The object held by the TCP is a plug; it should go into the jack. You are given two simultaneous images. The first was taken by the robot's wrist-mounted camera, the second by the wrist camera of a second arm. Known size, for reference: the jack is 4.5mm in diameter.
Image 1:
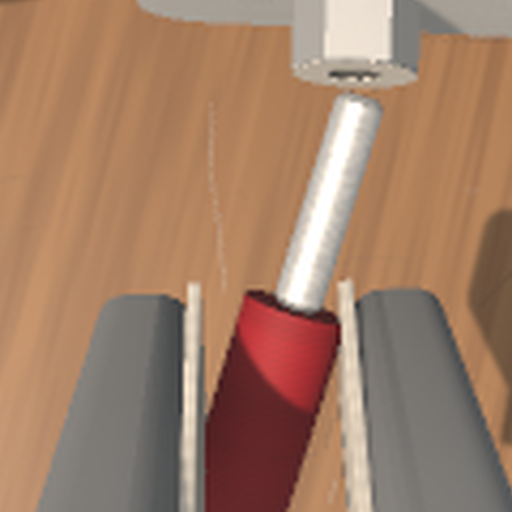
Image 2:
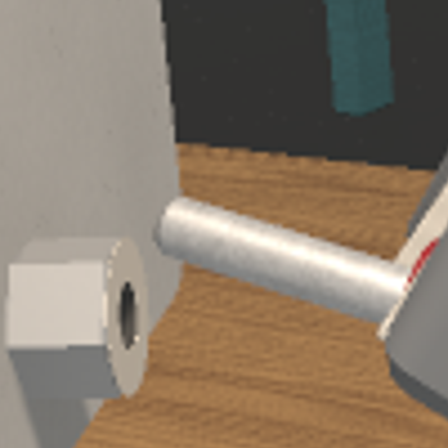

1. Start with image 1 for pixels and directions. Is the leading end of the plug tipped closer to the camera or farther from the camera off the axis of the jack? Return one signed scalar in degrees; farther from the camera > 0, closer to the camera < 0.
-15

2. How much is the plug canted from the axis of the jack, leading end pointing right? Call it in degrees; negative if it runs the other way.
+15

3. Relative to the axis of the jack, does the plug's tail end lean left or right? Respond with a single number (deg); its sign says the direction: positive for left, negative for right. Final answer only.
+15

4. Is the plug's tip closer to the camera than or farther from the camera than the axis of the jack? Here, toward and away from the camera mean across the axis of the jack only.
closer

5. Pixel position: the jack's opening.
(354, 74)

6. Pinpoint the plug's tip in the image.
(362, 96)

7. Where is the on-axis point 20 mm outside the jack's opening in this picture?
(344, 313)

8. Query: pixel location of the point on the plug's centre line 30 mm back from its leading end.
(253, 444)

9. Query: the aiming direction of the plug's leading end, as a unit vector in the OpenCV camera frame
[0.30, -0.95, -0.10]

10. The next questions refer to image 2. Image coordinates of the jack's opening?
(127, 316)

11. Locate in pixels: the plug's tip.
(165, 223)

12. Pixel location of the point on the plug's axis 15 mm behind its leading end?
(376, 290)

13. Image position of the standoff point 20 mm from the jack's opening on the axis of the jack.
(431, 306)

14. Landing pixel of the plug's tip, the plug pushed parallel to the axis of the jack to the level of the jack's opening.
(119, 225)

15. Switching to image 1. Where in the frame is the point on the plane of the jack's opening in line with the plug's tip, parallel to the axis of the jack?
(364, 59)
